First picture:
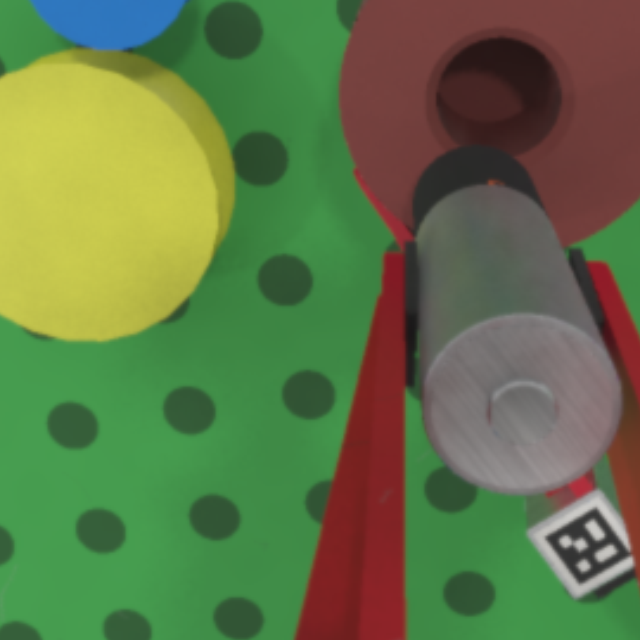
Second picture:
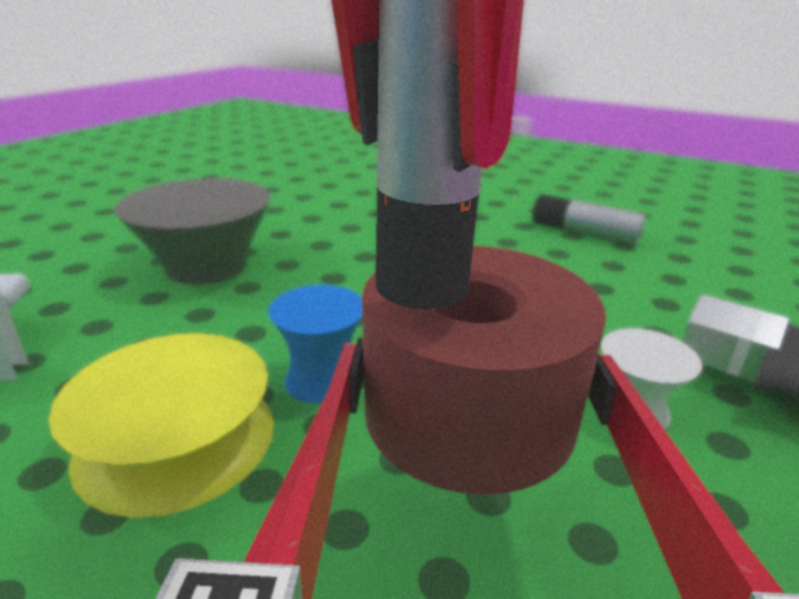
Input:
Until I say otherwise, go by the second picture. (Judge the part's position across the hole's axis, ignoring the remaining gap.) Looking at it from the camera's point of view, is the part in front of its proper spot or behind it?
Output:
front

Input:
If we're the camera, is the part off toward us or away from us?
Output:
toward us

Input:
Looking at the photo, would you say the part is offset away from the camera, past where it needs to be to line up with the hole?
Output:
No

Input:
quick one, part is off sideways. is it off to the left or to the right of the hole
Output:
to the left

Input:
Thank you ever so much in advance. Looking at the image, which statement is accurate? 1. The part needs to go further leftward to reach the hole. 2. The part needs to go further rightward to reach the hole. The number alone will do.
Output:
2

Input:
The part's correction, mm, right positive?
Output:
12.4 mm
